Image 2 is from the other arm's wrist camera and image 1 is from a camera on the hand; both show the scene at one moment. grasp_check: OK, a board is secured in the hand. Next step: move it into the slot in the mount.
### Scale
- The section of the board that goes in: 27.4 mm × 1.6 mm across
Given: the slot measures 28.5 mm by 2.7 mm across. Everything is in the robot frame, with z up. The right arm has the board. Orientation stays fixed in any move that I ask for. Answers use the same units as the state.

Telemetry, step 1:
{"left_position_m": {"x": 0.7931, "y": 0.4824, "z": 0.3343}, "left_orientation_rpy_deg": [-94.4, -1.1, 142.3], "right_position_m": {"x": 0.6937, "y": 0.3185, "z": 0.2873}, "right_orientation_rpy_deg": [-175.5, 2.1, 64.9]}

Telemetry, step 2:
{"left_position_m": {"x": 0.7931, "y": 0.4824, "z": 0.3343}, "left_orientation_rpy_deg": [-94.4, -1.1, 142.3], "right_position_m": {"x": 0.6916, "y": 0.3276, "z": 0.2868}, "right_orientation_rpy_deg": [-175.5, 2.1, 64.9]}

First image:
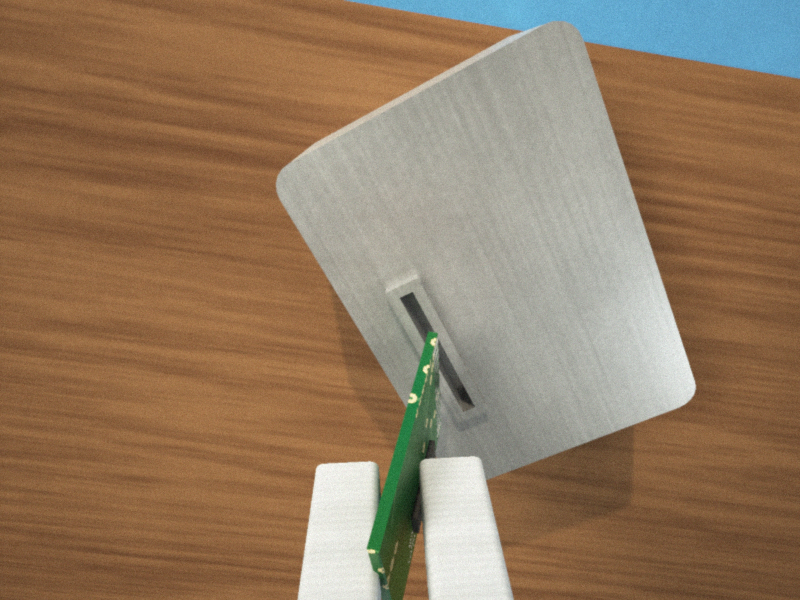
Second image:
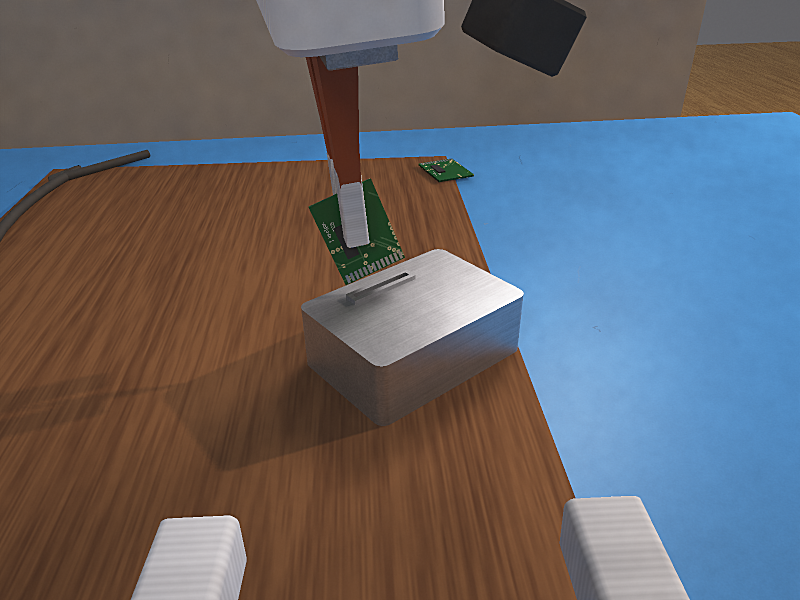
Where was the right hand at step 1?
{"x": 0.6937, "y": 0.3185, "z": 0.2873}
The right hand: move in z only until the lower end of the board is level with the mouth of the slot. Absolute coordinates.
{"x": 0.6916, "y": 0.3276, "z": 0.2807}
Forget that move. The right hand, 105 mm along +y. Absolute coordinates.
{"x": 0.6916, "y": 0.4326, "z": 0.2868}
